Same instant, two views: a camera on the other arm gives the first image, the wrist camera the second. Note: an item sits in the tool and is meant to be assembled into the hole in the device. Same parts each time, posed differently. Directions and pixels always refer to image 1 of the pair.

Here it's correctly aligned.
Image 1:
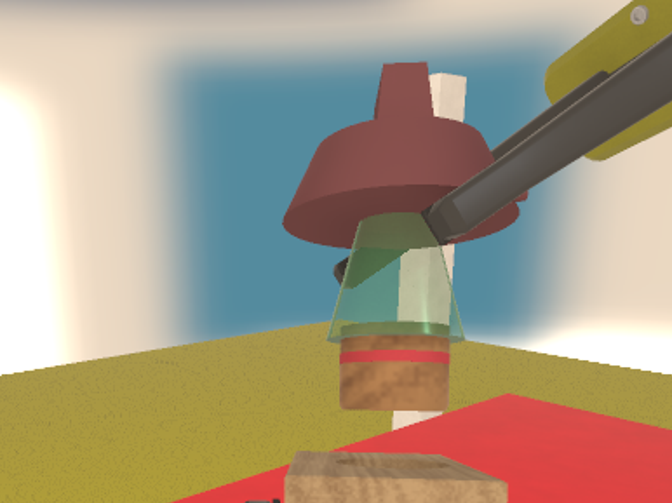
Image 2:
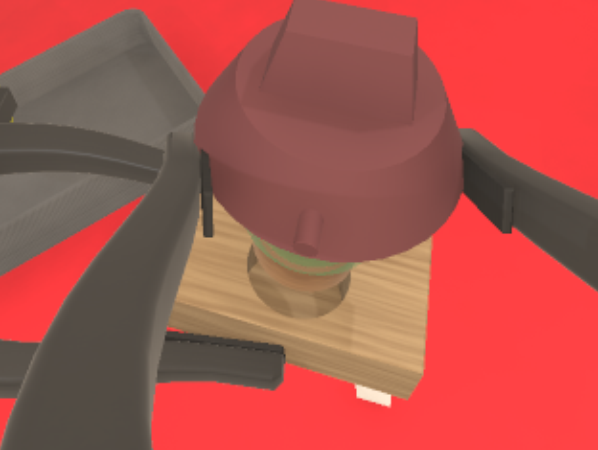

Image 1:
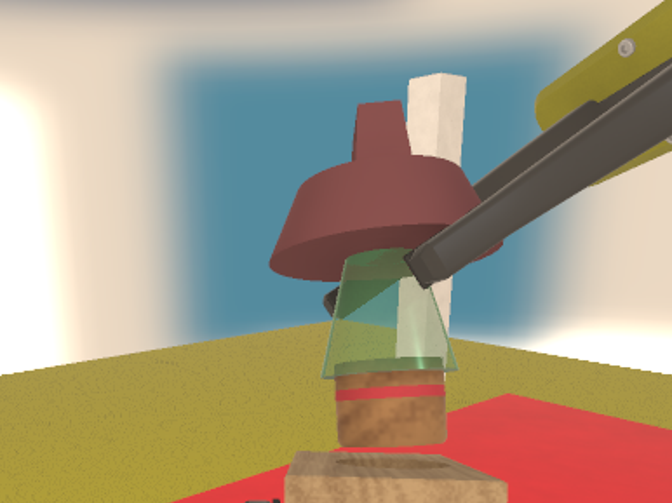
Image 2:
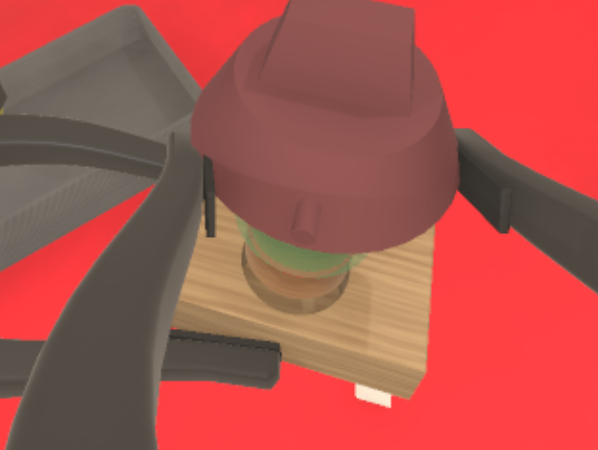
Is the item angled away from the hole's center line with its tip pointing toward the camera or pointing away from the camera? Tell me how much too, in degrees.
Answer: 0 degrees
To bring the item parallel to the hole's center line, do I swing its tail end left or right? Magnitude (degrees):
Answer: Right, 4 degrees
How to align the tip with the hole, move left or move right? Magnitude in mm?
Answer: 0 mm
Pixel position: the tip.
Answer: [391, 444]

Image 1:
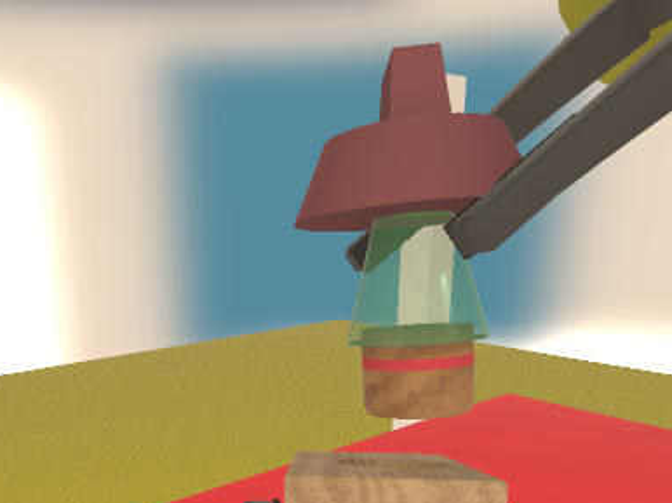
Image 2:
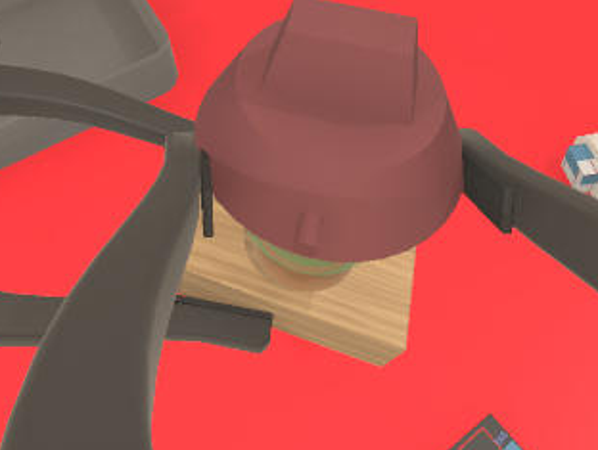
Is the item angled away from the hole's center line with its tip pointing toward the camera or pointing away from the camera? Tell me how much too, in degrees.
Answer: Away, 10 degrees
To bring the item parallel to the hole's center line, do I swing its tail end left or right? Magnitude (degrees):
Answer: Right, 3 degrees
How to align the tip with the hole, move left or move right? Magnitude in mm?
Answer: Left, 6 mm
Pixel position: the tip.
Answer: [418, 409]

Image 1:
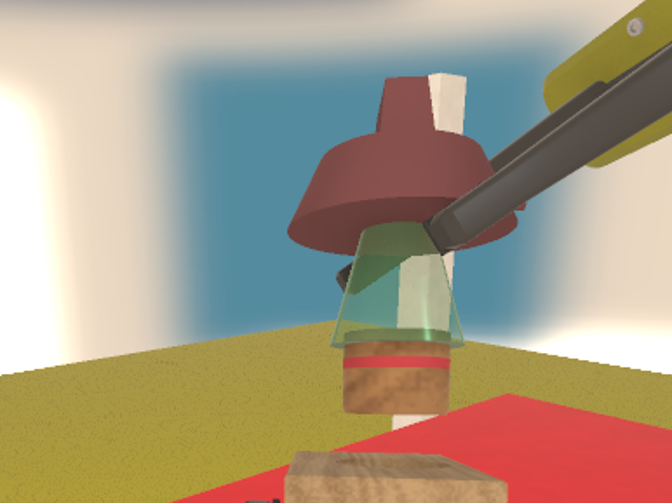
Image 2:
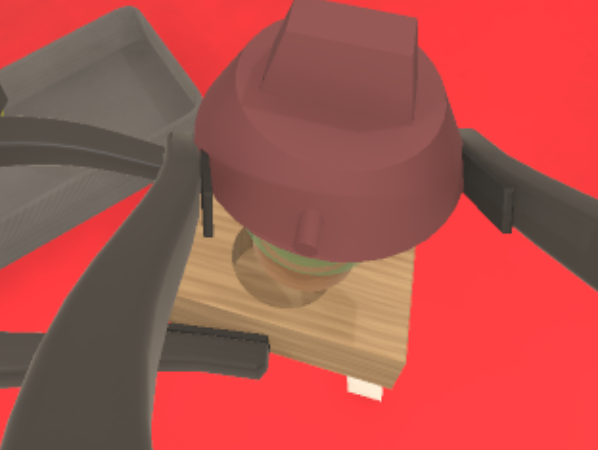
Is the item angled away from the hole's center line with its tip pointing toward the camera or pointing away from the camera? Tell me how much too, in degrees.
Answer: 0 degrees
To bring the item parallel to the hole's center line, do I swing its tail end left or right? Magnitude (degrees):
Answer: 0 degrees
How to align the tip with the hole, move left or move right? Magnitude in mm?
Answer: 0 mm
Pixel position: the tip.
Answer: [394, 414]
